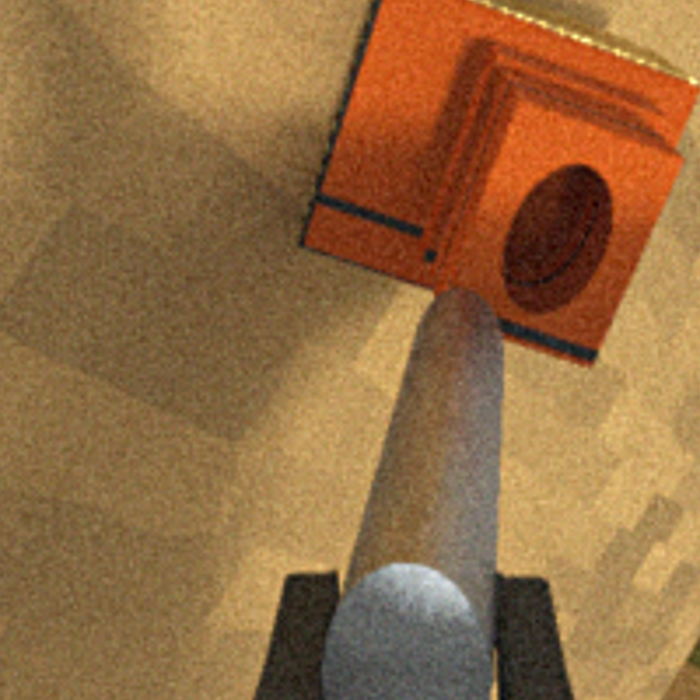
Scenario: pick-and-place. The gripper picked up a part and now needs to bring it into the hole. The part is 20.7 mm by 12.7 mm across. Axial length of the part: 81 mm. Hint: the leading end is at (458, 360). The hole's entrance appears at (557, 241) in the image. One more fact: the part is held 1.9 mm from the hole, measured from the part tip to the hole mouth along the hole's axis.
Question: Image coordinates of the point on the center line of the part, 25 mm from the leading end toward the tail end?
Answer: (448, 424)
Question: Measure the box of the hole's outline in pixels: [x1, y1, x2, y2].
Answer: [502, 163, 613, 314]
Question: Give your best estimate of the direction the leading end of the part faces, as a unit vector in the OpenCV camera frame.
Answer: [0.07, -0.34, 0.94]
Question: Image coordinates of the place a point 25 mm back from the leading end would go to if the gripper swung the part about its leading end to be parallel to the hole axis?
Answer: (467, 438)
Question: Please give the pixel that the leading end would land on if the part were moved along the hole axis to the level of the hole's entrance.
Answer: (457, 355)
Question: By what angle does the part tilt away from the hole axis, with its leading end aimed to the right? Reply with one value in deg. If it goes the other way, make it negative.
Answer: 4
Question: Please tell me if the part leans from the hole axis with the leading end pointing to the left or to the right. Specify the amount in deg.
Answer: 4° right
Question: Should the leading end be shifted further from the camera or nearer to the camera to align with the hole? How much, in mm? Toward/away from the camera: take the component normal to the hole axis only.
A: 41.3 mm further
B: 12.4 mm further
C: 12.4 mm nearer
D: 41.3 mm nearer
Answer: C
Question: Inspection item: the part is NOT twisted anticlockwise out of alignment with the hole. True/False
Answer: False
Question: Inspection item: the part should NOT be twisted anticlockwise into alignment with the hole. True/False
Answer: True
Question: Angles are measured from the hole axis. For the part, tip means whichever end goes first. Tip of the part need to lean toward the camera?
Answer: Yes
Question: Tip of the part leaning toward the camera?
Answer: No
